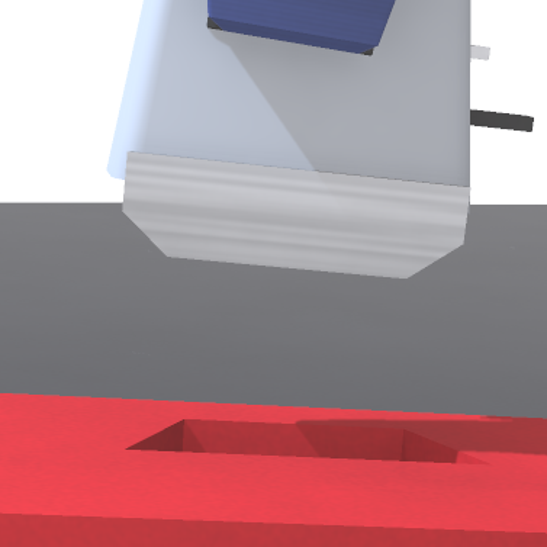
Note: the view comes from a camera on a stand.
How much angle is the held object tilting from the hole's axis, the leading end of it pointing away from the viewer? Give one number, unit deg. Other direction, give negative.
0

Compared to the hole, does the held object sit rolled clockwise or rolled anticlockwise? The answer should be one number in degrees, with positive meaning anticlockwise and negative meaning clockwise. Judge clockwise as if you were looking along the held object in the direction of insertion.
3

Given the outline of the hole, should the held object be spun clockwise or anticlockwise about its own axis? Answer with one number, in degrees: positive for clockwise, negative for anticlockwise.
3

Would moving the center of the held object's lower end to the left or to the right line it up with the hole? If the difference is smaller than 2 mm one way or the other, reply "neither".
Right

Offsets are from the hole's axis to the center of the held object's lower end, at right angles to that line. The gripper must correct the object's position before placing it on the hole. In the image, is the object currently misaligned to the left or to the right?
To the left

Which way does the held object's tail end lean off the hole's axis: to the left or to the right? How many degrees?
Right, 2°

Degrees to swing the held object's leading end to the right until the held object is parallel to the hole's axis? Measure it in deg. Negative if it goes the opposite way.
2

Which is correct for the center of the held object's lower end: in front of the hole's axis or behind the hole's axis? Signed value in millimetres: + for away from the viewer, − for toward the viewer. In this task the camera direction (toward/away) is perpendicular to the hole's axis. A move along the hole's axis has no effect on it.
-0.8
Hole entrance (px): (303, 440)
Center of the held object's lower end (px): (281, 261)
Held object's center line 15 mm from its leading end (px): (296, 121)
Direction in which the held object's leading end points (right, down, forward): [-0.12, 0.96, 0.25]
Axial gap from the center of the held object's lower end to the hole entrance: 19.8 mm
